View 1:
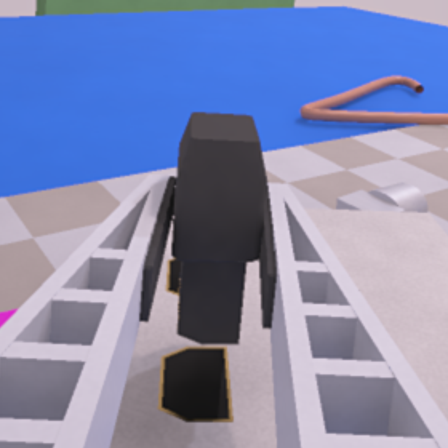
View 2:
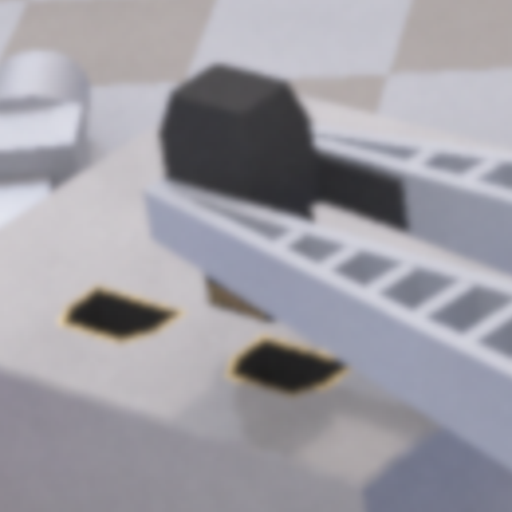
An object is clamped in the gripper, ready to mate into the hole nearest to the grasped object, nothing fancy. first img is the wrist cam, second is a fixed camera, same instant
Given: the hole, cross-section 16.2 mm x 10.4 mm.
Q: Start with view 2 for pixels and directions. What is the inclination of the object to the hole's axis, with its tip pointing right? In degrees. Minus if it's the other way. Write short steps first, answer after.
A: Tip at (260, 299)
30 mm back along its center line: (231, 106)
If it were straight, that would be at (231, 106)
The difference has a component of 0.1 px left
At about 7.43 px/mm, that's 0.1 / 7.43 = 0.0 mm
Its top leans asin(0.0 / 30) = 0° that way
Answer: 0

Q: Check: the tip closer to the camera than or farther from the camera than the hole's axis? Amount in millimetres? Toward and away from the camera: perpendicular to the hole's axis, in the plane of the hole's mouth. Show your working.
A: View 2: tip at (260, 299), hole at (285, 368)
View 1: tip at (206, 315), hole at (195, 381)
Let g be the gap along the axis, d the offset away from view 2's camera, and s the offset to the right in view 2
s ≈ -1.9 mm
In view 2 it looks 9.7 mm out along the axis: 0.87 g + 0.5 d = 9.7
In view 1 it looks 1.0 mm across the axis (right is positive): 0.67 d + 0.74 s = 1.0
Solving: g = 9.1 mm, d = 3.6 mm
Answer: 3.6 mm farther

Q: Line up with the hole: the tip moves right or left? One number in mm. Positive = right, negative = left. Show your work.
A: Tip at (260, 299), hole at (285, 368)
Gap along the axis ≈ 9.2 mm
Pushed straight in, it lands at (269, 357)
Its miss has a component of 13.9 px left
Scale that way ≈ 7.24 px/mm
Offset = 13.9 / 7.24 = 1.9 mm
Answer: 1.9

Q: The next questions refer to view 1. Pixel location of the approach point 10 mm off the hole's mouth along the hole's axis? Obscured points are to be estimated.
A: (200, 325)

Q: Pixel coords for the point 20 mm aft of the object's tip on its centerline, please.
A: (217, 202)

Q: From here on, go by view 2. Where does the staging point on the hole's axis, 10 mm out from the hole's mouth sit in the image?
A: (275, 305)

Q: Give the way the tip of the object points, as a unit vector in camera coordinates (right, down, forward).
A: [0.13, 0.89, 0.43]

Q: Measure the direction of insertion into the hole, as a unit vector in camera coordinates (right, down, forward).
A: [0.13, 0.89, 0.43]

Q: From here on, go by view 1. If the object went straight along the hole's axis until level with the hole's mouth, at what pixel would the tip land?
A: (202, 365)
